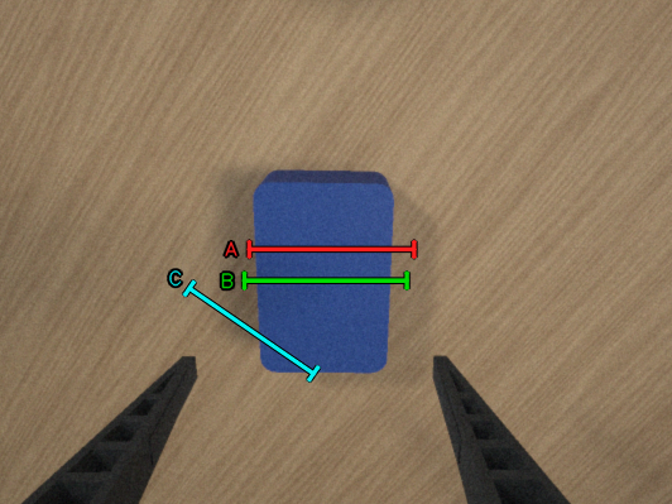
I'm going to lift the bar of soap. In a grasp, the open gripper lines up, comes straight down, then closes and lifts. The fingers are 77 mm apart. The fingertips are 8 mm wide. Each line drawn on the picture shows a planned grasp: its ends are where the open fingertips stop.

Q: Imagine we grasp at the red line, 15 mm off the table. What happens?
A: It's held firmly, and lifts cleanly.
